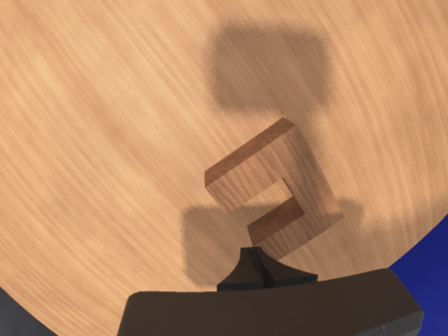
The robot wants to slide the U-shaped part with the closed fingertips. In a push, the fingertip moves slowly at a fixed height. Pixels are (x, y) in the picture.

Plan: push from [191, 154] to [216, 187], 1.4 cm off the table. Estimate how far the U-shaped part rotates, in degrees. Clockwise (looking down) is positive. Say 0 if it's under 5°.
-16
